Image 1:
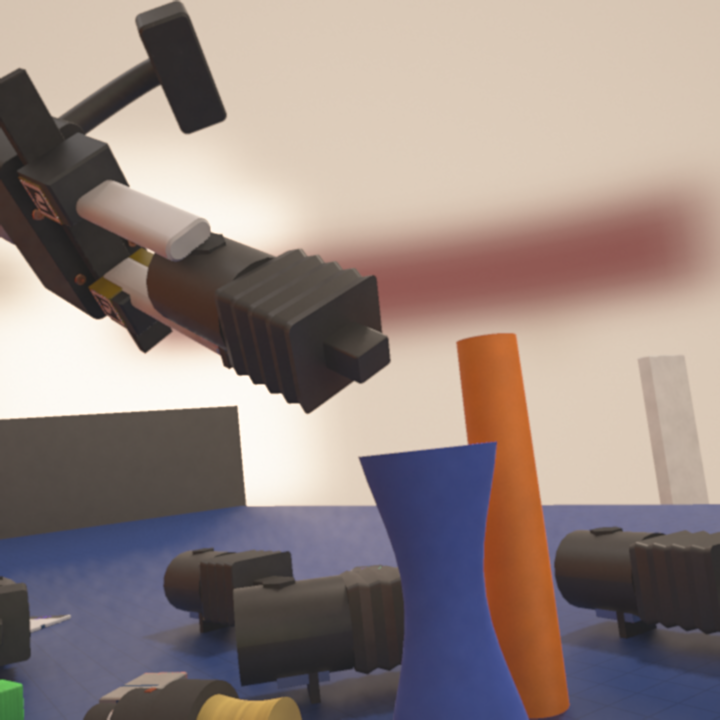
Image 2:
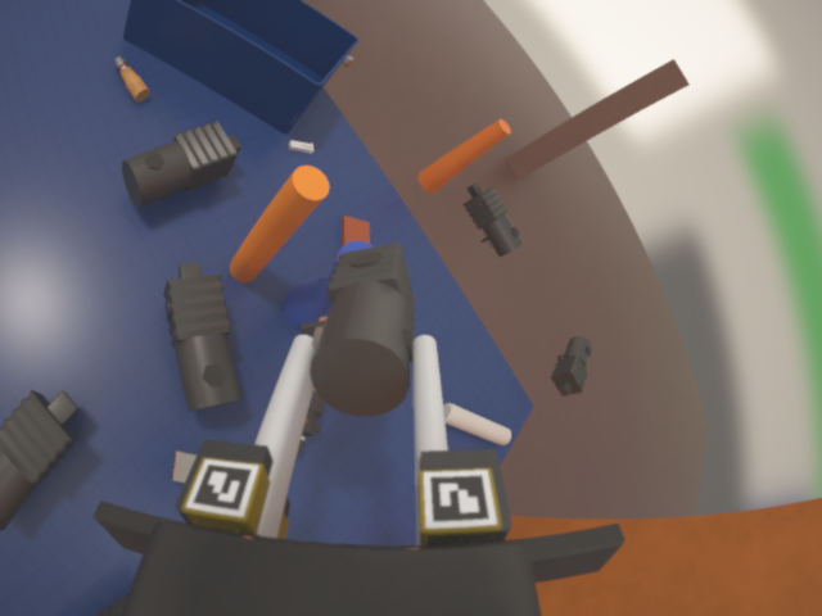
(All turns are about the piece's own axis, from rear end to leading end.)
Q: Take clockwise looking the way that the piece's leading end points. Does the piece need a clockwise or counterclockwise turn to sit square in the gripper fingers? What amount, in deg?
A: Clockwise, 12°
